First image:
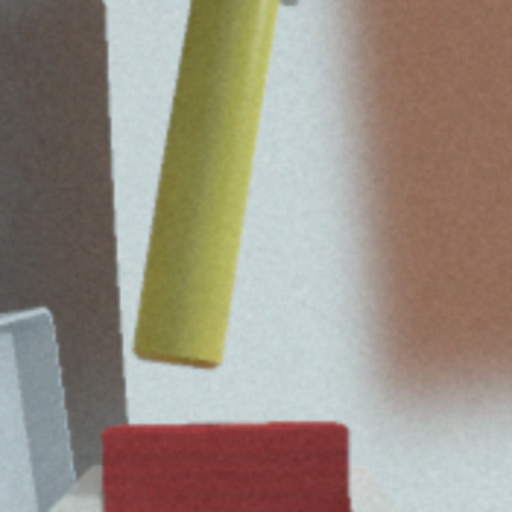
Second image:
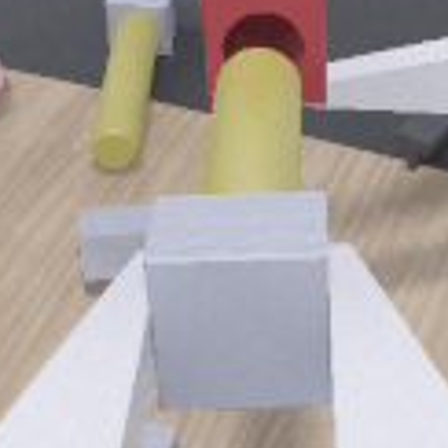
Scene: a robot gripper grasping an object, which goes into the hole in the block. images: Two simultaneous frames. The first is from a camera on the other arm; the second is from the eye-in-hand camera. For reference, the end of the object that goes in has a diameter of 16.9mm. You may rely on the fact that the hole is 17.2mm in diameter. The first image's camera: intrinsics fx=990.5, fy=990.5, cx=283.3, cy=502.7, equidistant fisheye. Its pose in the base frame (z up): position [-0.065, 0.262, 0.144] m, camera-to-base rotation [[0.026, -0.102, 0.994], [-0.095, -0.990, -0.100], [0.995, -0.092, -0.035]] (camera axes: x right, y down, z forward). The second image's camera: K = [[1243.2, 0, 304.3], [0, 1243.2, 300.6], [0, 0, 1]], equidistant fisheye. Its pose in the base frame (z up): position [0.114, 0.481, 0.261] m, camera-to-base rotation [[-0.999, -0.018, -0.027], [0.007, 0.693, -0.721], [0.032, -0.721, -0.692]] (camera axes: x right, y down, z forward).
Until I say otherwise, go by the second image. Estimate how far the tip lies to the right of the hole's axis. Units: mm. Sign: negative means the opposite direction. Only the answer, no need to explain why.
-0.6

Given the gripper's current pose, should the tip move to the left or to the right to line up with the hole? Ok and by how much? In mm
right, 0.6 mm

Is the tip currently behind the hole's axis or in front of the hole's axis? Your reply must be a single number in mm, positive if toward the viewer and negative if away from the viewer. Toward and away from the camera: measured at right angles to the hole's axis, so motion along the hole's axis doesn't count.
-2.5

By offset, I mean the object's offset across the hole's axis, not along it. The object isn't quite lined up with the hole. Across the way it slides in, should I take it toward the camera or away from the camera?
toward

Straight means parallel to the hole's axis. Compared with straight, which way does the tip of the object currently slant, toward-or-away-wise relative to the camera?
Away from the camera

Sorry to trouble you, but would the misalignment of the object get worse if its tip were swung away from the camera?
Yes

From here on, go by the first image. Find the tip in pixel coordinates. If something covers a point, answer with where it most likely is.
[176, 364]

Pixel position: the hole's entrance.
[190, 424]

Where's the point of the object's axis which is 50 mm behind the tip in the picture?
[217, 105]

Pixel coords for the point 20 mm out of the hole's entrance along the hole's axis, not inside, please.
[188, 316]

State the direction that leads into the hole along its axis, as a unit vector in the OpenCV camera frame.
[0.01, 0.99, 0.10]

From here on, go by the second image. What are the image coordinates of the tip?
[259, 84]

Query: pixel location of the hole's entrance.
[263, 48]

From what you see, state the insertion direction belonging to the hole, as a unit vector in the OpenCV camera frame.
[-0.01, -0.63, 0.77]

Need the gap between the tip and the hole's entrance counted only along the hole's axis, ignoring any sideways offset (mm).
11.1 mm

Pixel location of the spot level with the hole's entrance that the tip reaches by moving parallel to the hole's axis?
[260, 59]

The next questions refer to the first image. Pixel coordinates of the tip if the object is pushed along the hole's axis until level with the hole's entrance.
[177, 424]
